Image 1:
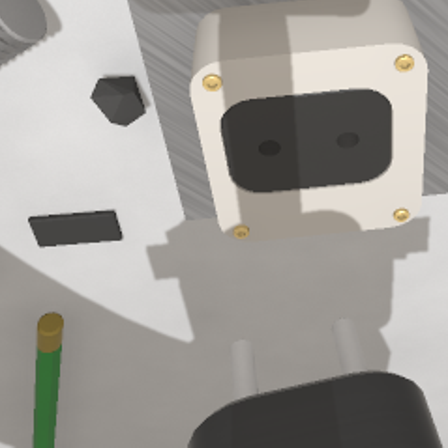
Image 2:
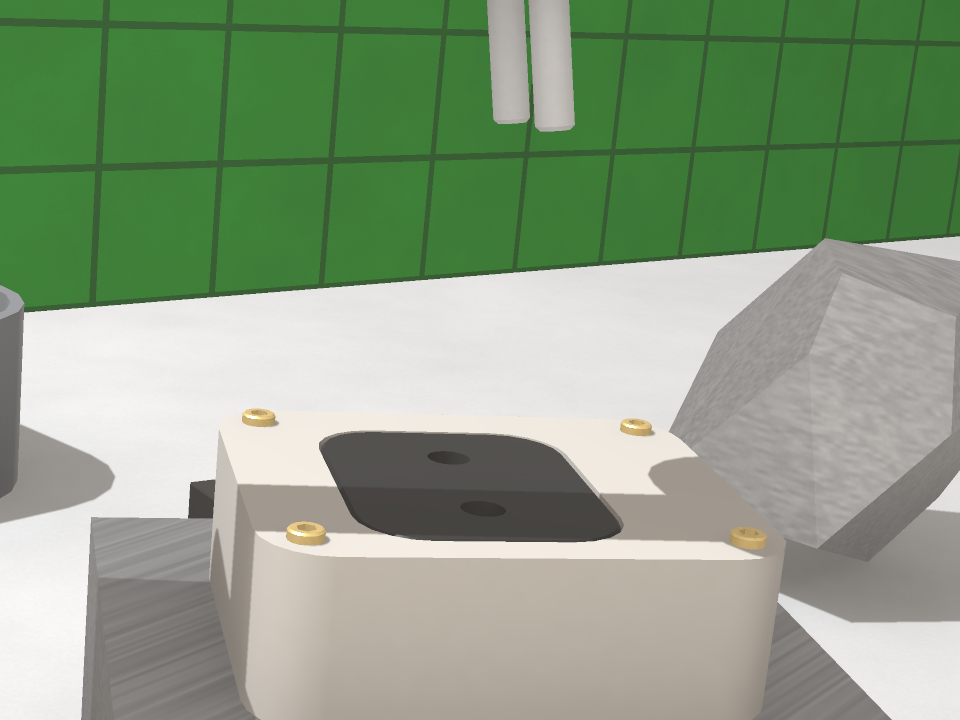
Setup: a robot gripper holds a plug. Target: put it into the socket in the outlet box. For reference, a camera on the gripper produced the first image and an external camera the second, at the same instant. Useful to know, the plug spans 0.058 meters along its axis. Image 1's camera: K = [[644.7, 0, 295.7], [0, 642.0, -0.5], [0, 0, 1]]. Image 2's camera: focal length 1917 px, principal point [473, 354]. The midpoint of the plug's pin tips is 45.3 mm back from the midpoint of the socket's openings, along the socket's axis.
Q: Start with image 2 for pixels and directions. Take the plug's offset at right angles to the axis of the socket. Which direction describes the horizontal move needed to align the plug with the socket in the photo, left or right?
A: Left
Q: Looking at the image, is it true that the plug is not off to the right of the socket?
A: No
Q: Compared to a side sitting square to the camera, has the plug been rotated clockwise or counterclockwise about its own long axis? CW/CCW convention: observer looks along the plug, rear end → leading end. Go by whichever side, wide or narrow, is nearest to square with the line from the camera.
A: Counterclockwise
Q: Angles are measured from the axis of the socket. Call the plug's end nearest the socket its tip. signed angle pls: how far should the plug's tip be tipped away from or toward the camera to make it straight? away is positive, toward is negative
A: +4°
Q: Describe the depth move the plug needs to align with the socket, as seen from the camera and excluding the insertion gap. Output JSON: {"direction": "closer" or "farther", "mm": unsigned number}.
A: {"direction": "farther", "mm": 6.2}
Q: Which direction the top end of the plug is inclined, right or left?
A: It is inclined to the left.
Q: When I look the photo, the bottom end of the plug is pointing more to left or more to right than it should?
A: right
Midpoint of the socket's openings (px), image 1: [308, 144]
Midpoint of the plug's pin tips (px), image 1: [292, 334]
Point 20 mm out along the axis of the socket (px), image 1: [316, 211]
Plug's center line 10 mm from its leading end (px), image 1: [301, 386]
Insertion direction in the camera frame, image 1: [-0.07, -0.55, 0.84]
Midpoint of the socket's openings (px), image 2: [465, 482]
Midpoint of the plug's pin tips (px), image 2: [532, 126]
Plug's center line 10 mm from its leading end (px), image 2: [528, 37]
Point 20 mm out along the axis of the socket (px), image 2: [481, 325]
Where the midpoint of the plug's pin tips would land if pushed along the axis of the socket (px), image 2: [493, 501]
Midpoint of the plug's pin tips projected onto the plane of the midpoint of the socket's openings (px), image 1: [280, 152]
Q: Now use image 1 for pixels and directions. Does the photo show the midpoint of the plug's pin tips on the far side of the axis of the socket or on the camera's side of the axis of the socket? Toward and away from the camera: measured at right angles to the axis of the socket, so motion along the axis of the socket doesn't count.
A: Far side
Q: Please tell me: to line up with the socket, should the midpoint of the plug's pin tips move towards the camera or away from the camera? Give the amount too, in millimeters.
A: 2.0 mm towards
